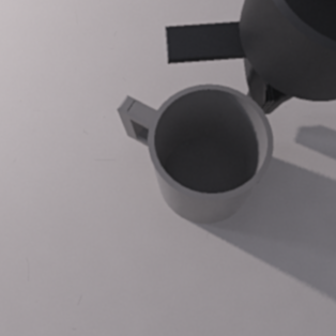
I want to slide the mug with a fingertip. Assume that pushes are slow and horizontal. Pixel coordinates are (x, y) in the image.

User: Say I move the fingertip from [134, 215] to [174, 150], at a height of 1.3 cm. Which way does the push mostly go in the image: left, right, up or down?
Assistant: up

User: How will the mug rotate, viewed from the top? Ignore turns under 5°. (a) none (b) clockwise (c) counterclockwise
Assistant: b
